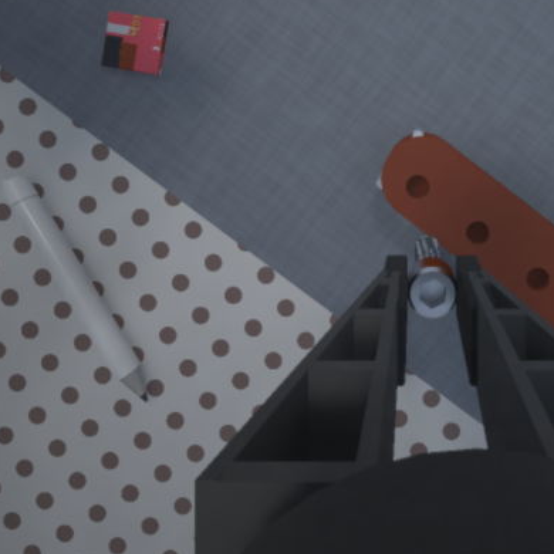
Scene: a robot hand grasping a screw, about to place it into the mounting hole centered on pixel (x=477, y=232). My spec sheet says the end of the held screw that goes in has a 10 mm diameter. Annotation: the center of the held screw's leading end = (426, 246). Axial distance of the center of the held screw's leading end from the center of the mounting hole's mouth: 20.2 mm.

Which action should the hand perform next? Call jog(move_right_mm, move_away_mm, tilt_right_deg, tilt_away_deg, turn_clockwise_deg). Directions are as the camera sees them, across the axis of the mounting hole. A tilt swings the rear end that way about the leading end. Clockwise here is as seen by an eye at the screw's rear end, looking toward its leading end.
jog(23.0, 7.8, -1, 1, 0)
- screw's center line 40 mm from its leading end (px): (432, 291)
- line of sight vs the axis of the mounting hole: 20.5°
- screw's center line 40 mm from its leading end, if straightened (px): (431, 295)
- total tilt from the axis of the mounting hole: 1.8°
